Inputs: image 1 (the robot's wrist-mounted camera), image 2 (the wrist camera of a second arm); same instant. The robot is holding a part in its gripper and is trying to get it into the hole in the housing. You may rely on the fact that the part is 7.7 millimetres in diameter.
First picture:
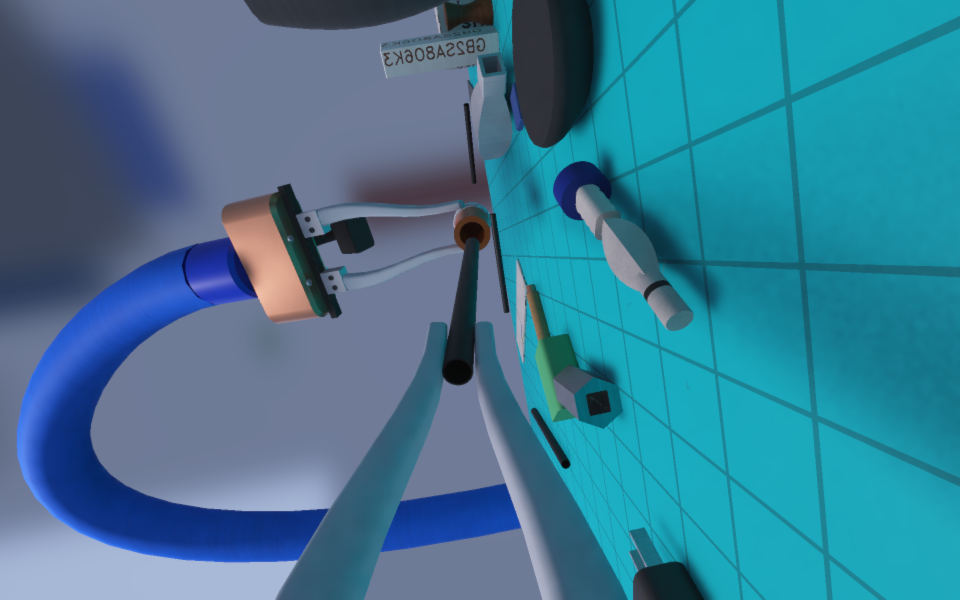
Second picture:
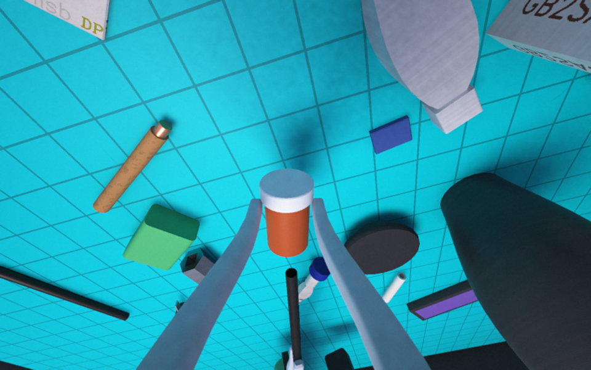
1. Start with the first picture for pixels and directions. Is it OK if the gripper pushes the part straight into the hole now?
Yes. It's lined up and straight, so slide it straight in.
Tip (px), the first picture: [472, 244]
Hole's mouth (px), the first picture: [472, 234]
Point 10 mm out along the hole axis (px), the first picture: [472, 238]
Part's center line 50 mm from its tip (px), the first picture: [469, 271]
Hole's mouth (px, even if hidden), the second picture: [288, 240]
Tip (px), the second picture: [291, 272]
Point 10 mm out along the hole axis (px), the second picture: [288, 253]
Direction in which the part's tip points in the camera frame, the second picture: [-0.04, -0.84, -0.55]
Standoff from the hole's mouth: 28.9 mm
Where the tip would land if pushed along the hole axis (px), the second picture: [290, 240]
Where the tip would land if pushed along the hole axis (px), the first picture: [472, 231]
